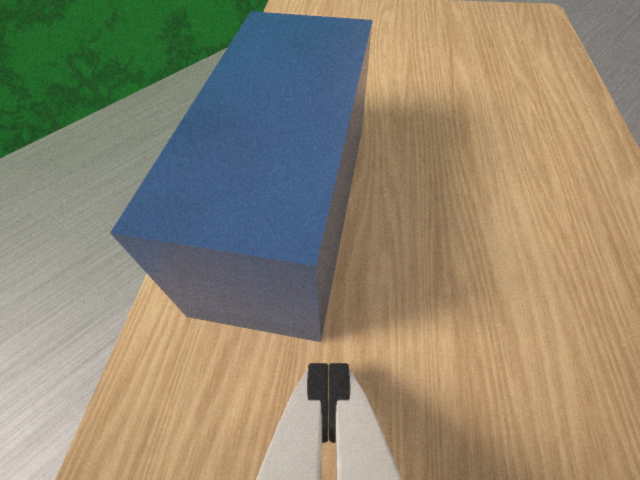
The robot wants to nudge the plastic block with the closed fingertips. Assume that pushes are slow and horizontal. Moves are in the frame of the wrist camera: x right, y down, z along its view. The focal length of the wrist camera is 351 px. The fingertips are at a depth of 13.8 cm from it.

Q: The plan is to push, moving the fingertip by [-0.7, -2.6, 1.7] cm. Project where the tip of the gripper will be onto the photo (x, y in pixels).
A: [311, 297]

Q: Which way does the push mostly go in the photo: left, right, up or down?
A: up

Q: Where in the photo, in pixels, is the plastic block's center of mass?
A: [282, 163]

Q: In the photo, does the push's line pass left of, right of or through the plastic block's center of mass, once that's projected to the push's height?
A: Through it

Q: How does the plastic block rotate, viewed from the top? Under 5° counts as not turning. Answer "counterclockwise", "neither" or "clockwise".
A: neither

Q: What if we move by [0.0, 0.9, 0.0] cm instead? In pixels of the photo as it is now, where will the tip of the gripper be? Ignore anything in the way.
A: [329, 392]

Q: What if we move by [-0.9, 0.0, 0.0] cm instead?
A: [306, 370]

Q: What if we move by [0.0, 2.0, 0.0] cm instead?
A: [328, 420]

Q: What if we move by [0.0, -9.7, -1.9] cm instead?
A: [329, 104]
